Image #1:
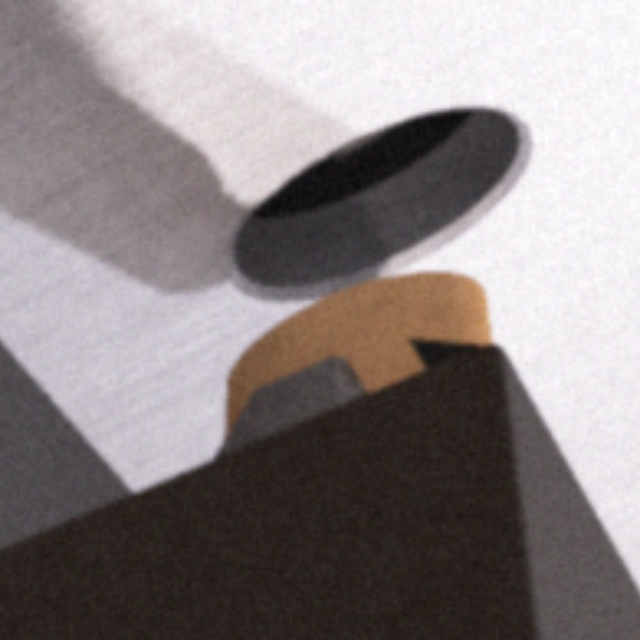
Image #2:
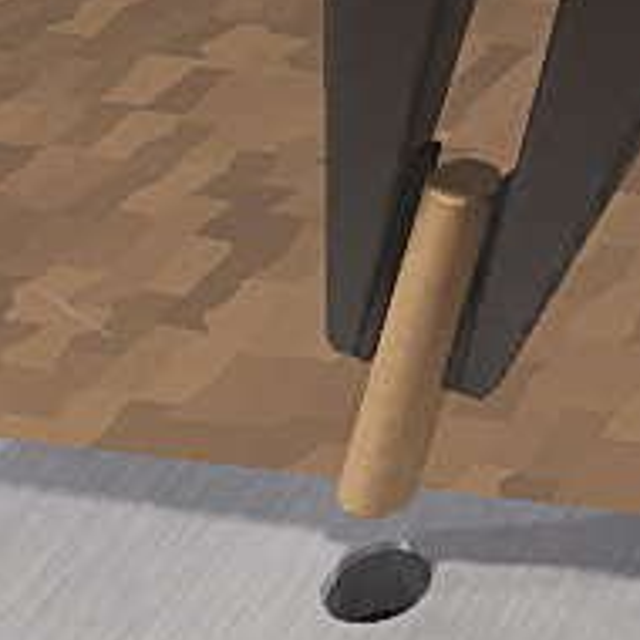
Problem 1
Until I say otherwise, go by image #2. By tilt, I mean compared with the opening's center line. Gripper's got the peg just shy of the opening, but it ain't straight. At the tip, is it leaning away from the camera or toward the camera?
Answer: Toward
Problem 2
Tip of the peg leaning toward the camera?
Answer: Yes
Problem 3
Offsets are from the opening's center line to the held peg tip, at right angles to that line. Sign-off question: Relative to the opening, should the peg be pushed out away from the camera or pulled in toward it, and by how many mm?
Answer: In toward the camera, 4 mm
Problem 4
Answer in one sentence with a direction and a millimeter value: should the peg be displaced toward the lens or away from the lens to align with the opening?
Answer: It should be displaced 4 mm toward the lens.
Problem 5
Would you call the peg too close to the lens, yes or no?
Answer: No
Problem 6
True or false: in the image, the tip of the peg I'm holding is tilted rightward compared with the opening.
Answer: False
